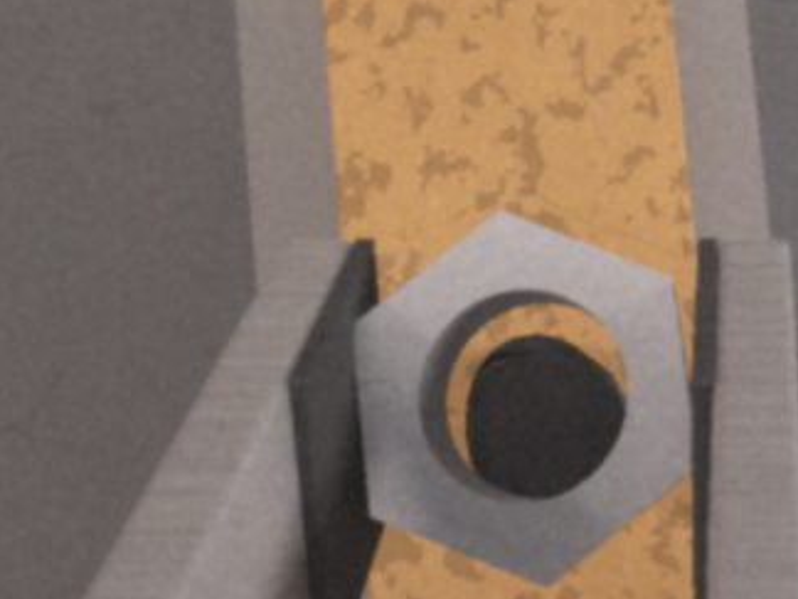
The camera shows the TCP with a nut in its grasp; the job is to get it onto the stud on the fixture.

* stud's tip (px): (551, 436)
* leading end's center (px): (542, 400)
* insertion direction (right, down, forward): [-0.15, 0.11, 0.98]
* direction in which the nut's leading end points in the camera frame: [0.00, 0.22, 0.97]
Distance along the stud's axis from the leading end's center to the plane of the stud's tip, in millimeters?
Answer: Hard to tell from nearly end-on: roughly 0 to 12 mm. A side view would help.
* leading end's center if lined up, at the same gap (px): (557, 449)
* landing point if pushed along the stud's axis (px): (537, 390)
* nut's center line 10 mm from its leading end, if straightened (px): (549, 414)
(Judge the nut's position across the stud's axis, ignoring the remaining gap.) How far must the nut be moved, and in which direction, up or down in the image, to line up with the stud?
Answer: 3.1 mm down
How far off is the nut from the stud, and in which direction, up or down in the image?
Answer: 3.1 mm up
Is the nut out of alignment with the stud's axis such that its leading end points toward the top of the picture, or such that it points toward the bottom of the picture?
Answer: down
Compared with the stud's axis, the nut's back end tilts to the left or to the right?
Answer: left
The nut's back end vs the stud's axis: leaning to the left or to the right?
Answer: left
